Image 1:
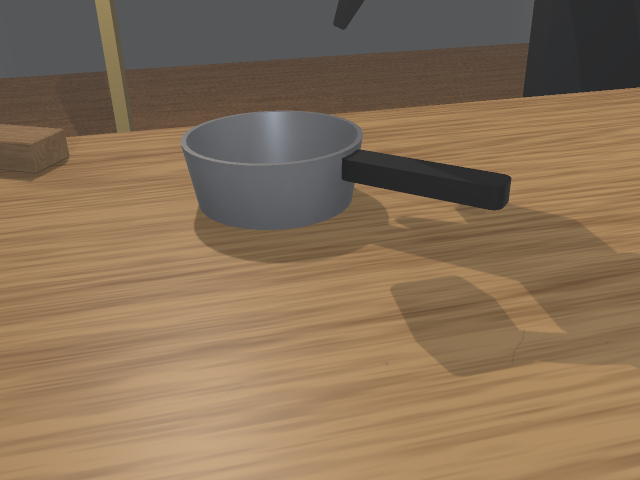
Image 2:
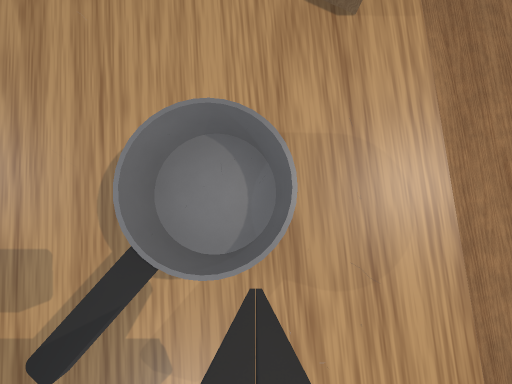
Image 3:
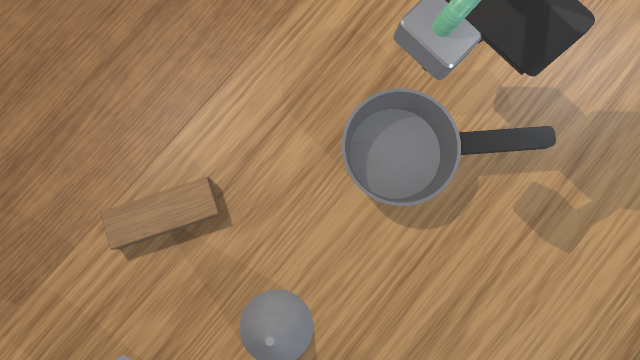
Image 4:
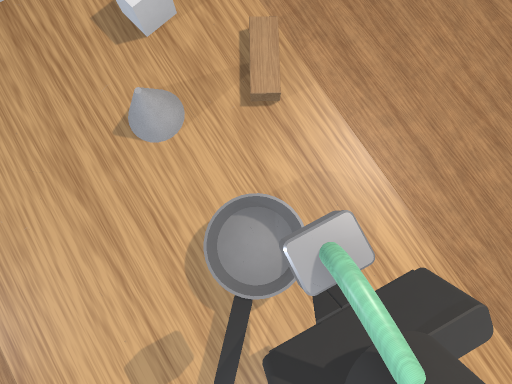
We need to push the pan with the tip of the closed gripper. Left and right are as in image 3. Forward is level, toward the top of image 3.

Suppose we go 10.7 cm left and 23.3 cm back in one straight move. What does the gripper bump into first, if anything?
Nothing
